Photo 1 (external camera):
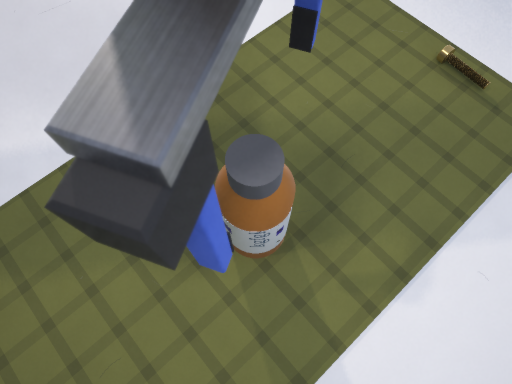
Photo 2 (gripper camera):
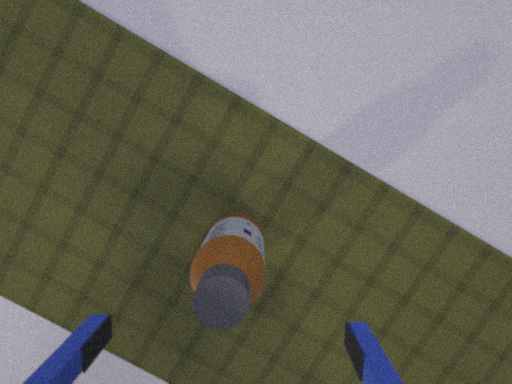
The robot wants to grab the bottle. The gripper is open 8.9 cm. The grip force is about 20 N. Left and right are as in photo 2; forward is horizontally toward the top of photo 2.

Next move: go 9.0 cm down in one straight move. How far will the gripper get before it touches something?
All the way
